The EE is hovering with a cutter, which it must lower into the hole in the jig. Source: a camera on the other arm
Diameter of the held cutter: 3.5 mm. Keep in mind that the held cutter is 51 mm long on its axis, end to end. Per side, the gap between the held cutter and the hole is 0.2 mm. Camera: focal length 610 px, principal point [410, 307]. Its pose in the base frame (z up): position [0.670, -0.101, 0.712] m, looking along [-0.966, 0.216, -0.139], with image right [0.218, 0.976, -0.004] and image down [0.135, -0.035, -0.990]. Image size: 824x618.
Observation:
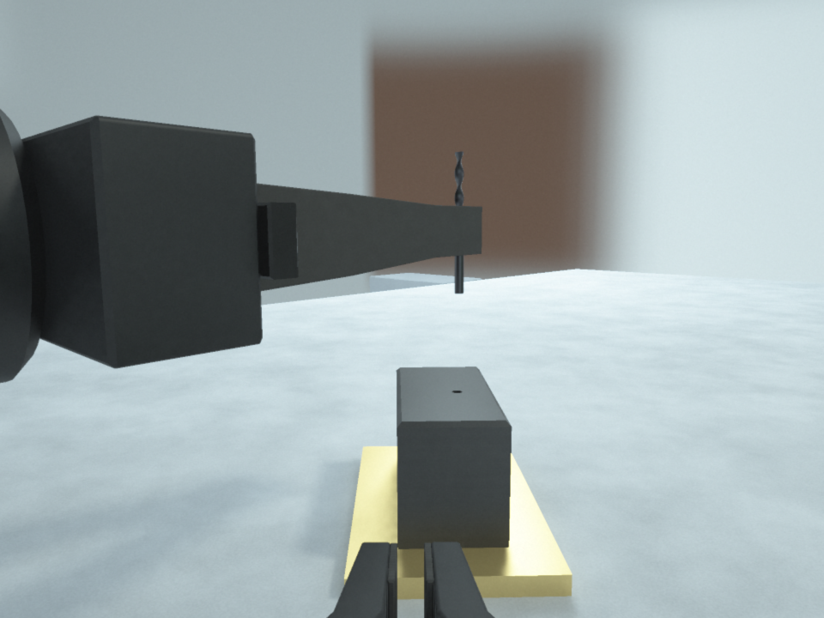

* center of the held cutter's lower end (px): [459, 293]
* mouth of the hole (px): [456, 391]
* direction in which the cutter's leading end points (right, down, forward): [0.01, 1.00, 0.09]
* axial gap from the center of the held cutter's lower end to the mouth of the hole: 37 mm
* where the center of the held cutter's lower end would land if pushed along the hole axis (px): [458, 391]

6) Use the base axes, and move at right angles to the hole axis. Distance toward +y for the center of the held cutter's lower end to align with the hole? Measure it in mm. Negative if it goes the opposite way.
0

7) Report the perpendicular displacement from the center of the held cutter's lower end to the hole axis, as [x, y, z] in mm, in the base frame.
[-0.2, -0.5, 0.0]

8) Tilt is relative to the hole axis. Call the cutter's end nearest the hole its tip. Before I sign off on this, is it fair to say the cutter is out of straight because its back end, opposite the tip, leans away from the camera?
Yes

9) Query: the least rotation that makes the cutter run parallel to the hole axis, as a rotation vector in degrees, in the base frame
[0, 3, 0]

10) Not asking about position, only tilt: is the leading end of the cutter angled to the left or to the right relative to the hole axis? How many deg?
0°

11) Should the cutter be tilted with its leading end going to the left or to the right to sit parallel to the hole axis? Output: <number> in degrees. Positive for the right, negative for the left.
0
